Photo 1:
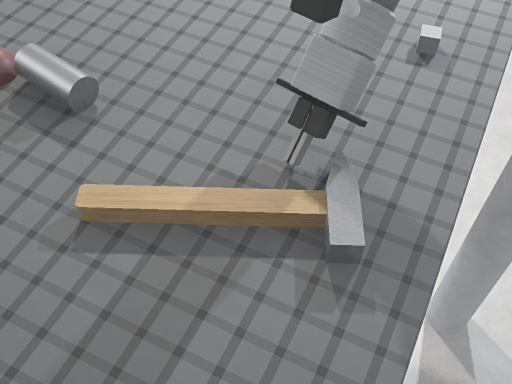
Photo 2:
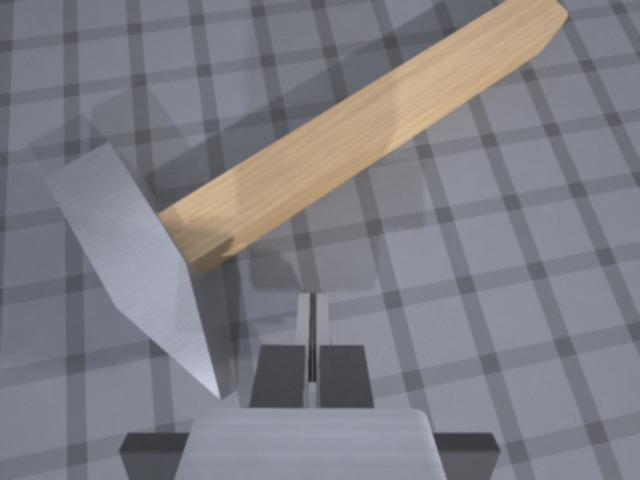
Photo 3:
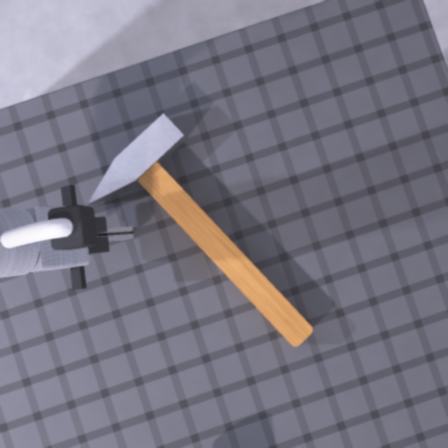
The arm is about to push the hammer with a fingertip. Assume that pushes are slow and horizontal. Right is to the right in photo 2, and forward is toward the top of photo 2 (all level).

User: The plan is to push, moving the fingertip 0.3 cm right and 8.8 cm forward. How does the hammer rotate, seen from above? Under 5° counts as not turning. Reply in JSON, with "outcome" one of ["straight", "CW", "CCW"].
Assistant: {"outcome": "CCW"}

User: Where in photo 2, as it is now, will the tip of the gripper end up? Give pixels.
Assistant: (319, 131)
